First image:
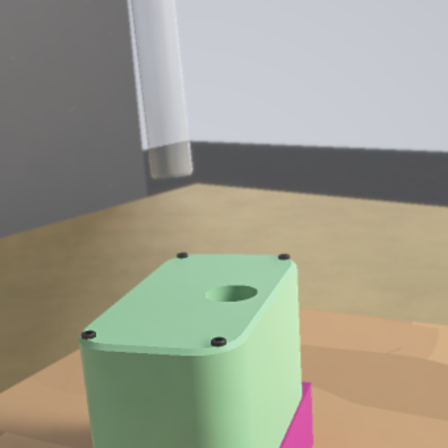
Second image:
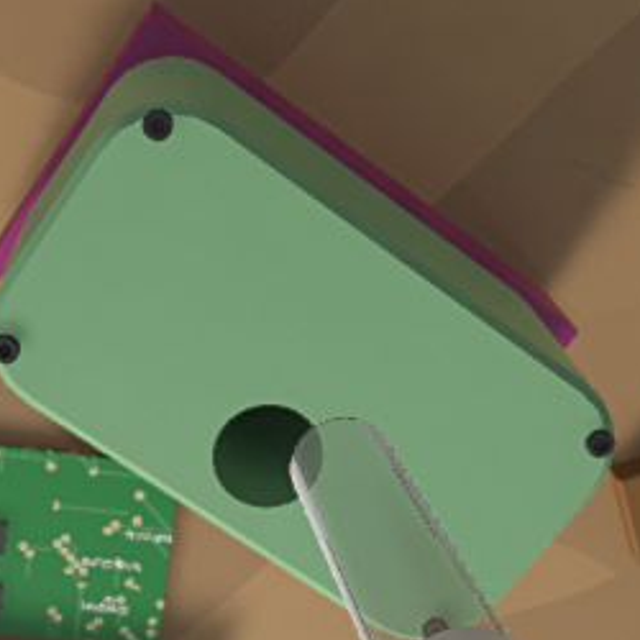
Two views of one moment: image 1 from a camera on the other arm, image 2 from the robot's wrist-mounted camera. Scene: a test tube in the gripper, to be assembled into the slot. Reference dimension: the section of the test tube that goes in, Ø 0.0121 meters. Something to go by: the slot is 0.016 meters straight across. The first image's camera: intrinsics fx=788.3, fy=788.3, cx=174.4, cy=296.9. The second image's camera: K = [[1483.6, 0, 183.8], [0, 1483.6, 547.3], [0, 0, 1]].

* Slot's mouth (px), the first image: [231, 293]
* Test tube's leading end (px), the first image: [172, 176]
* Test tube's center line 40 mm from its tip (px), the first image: [156, 33]
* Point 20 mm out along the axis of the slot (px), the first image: [227, 229]
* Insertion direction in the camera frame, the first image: [0.09, 0.94, 0.32]
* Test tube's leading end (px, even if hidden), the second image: [340, 462]
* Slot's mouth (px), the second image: [267, 456]
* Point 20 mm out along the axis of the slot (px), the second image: [276, 512]
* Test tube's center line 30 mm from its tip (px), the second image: [399, 574]
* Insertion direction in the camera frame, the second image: [0.00, -0.42, 0.91]
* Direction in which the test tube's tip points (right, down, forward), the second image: [-0.10, -0.42, 0.90]
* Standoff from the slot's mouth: 36.8 mm
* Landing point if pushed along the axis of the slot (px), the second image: [314, 365]
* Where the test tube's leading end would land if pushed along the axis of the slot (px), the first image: [182, 294]
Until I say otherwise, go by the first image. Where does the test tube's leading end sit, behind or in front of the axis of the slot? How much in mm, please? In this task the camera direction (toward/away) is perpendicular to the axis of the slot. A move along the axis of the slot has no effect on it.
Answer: Behind, 2.1 mm
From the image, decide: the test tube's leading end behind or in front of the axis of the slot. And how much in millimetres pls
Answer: Behind, 2.1 mm
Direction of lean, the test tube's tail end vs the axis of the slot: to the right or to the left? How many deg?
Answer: Left, 1°
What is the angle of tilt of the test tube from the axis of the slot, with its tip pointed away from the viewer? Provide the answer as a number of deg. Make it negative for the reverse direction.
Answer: -5
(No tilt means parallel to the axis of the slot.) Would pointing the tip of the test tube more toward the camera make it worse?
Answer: Yes
